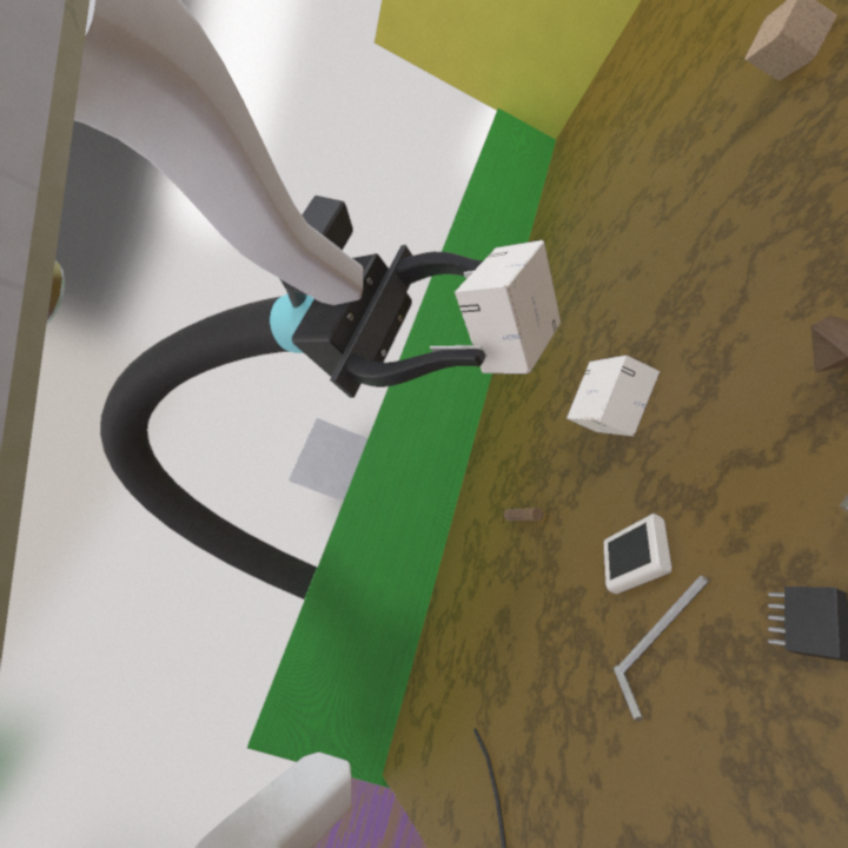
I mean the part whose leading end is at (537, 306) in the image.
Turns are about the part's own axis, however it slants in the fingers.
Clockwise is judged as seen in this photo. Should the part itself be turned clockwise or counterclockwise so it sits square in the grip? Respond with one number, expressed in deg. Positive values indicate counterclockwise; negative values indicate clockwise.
19
